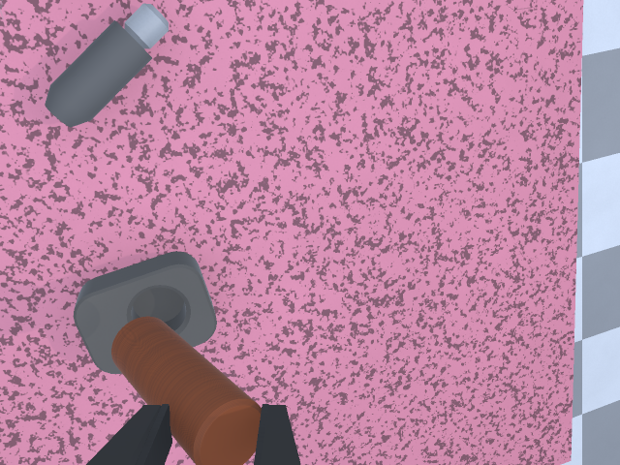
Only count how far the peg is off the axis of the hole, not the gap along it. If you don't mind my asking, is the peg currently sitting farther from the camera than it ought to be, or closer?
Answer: closer
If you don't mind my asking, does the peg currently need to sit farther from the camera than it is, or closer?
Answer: farther
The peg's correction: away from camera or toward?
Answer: Away from the camera.
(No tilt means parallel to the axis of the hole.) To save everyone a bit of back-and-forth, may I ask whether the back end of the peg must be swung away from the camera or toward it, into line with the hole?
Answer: Away
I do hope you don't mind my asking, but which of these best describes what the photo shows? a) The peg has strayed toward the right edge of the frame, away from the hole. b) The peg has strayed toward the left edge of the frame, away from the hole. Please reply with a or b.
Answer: b
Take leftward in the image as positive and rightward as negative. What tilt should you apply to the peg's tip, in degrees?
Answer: -21°
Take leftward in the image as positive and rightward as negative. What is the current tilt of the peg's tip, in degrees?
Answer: 21°
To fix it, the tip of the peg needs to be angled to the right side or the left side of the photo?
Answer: It needs to be angled to the right side.
